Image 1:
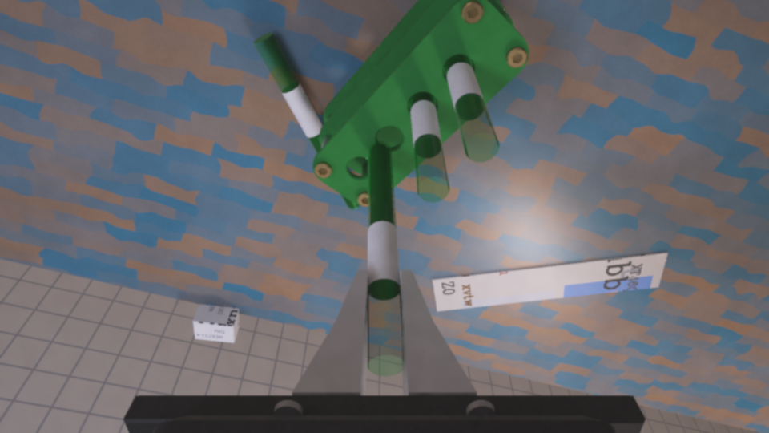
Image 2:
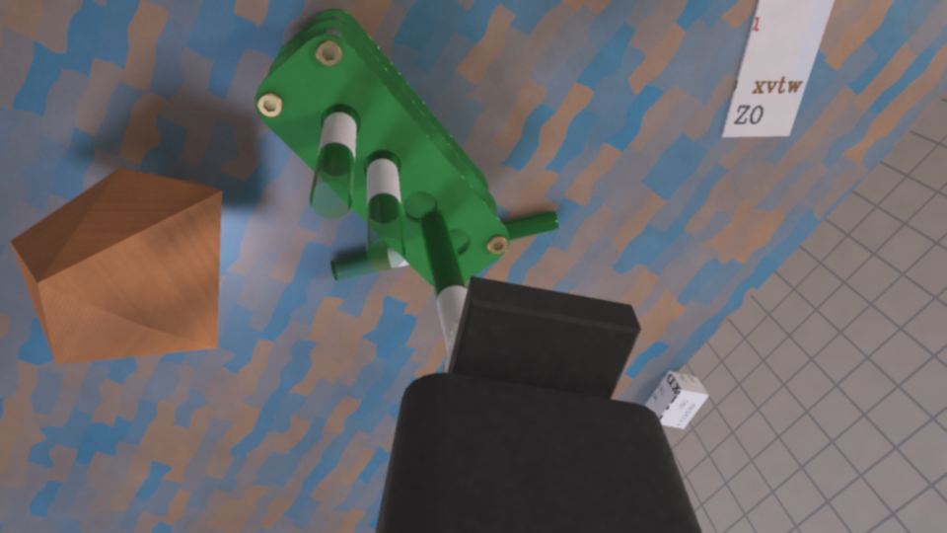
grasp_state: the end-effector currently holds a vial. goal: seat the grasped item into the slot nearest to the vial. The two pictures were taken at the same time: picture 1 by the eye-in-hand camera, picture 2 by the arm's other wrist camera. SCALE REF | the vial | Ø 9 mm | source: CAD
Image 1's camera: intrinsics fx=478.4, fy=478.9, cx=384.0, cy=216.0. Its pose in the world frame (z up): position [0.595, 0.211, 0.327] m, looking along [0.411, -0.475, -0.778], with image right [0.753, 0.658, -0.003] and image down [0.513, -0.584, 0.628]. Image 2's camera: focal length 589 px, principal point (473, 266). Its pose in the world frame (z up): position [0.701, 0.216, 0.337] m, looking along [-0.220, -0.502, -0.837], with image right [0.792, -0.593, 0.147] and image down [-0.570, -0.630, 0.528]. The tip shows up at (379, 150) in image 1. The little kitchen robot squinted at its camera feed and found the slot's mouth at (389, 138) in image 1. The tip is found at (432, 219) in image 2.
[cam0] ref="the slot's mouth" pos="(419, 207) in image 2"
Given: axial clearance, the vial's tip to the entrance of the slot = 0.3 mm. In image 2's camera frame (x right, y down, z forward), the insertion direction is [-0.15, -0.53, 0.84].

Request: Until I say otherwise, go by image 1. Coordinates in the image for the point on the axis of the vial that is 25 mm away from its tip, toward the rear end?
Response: (381, 189)

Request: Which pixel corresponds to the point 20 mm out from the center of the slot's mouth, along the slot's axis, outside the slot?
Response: (390, 167)

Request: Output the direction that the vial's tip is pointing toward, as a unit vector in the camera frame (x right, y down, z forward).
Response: [-0.02, -0.65, 0.76]

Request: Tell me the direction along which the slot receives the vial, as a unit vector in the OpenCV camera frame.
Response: [0.00, -0.63, 0.78]

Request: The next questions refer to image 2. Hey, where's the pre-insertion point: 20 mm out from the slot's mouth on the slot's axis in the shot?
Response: (424, 237)

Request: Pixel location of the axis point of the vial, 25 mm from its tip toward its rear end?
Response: (442, 258)

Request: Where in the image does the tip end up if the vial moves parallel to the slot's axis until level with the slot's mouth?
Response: (432, 219)

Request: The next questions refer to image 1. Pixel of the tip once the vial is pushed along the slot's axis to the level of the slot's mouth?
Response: (379, 149)

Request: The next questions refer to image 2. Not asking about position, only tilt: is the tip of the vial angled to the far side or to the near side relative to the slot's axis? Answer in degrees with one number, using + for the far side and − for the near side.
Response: 1.0

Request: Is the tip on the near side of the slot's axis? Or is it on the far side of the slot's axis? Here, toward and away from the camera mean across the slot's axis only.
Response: Far side

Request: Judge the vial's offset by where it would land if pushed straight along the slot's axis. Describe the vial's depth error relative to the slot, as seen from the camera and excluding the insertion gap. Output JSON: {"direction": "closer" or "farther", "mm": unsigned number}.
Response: {"direction": "farther", "mm": 5.2}

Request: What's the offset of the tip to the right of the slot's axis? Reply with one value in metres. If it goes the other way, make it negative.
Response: 0.0033

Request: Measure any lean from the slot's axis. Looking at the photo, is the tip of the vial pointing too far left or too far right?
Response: It's pointing too far left.

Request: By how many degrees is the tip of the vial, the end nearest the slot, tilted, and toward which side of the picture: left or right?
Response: 1.8° to the left
